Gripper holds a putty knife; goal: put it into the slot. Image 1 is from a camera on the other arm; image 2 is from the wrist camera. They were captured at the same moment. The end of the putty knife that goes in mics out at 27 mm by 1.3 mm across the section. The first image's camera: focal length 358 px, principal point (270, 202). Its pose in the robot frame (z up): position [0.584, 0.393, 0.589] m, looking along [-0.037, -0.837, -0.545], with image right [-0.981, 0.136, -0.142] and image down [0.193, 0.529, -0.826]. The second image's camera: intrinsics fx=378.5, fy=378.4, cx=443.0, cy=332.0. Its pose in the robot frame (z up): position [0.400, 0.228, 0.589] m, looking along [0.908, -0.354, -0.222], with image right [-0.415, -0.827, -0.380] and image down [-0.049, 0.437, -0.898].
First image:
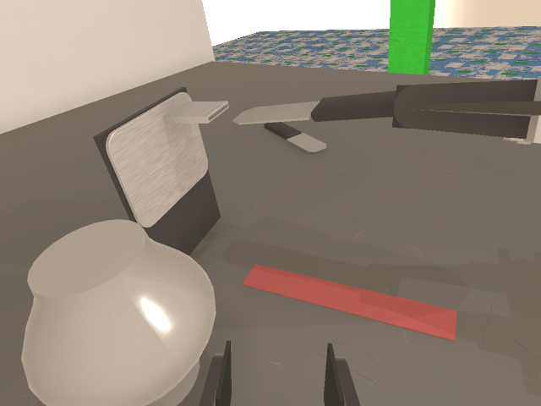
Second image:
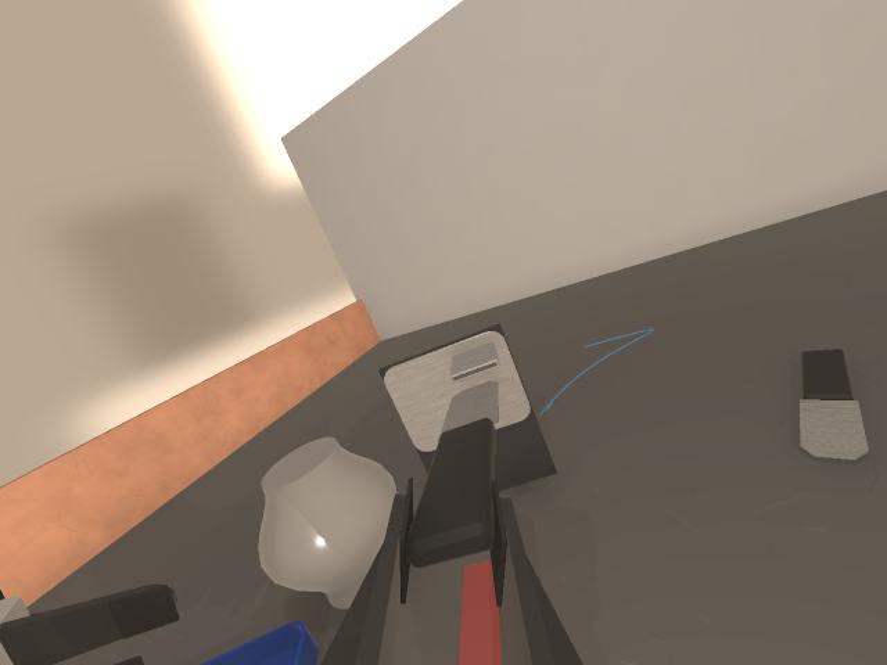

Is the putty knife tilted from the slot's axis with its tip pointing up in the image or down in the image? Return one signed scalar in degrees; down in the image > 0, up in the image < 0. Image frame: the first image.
4
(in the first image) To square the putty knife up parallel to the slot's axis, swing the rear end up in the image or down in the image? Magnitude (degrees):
Down, 4°
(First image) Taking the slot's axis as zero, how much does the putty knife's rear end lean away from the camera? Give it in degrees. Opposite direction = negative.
-5
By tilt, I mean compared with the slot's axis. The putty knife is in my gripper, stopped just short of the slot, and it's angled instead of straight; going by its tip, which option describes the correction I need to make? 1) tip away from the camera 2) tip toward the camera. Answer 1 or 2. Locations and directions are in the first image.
2
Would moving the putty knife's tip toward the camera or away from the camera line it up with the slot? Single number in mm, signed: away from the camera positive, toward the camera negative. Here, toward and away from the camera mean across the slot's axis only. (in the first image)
-0.2
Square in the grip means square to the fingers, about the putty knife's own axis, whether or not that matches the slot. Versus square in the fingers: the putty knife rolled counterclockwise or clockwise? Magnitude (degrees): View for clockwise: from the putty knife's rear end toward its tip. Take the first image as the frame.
Counterclockwise, 25°
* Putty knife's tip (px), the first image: (238, 116)
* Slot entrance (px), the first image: (218, 111)
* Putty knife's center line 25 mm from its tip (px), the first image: (269, 113)
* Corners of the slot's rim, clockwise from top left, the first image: (208, 117), (227, 103), (228, 106), (209, 121)
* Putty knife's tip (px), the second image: (475, 386)
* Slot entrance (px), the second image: (474, 371)
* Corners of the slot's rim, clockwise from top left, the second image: (452, 377), (495, 361), (497, 365), (453, 381)
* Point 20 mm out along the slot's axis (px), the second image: (475, 384)
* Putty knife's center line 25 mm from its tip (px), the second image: (472, 402)
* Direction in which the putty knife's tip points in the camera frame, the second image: [0.14, -0.19, 0.97]
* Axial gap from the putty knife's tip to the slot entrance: 15.3 mm
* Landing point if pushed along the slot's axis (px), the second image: (475, 376)
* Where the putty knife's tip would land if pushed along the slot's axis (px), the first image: (219, 116)
